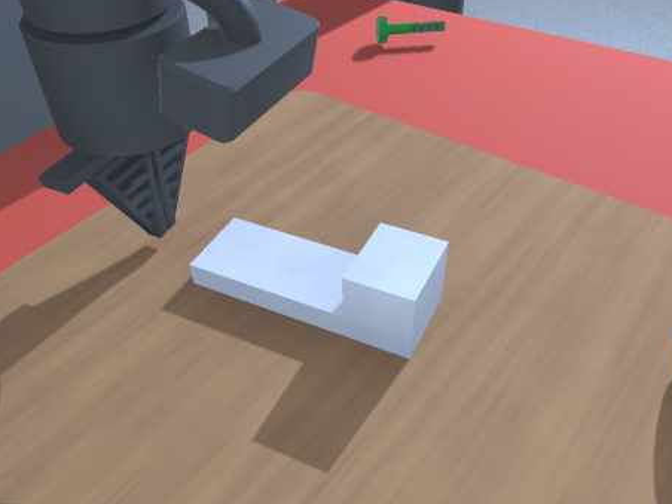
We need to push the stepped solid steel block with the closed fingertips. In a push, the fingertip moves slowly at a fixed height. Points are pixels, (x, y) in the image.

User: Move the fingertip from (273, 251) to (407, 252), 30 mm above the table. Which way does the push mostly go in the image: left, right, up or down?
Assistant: right

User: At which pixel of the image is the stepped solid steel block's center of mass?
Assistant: (341, 281)

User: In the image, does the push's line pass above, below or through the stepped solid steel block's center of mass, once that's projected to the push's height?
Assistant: Through it

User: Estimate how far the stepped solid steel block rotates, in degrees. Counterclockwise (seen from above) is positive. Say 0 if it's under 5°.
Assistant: 0
